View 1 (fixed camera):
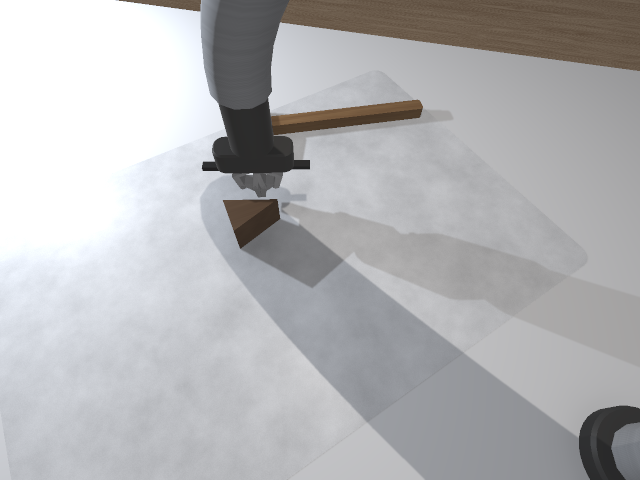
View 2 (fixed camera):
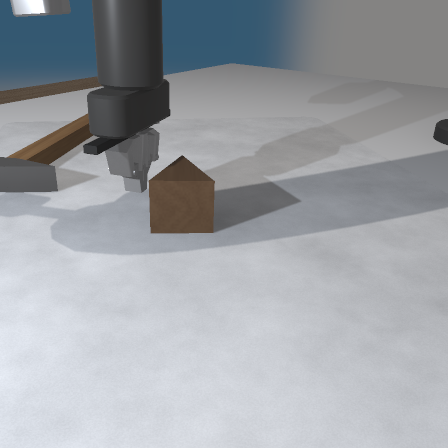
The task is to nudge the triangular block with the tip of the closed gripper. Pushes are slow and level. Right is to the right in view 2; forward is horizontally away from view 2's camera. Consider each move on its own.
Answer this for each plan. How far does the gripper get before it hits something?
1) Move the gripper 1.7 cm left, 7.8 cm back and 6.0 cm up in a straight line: All the way
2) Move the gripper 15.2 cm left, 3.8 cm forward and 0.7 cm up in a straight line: About 7.0 cm
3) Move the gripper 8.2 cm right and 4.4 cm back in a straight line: About 2.2 cm
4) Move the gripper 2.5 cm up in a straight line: All the way
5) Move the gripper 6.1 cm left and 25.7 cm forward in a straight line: All the way
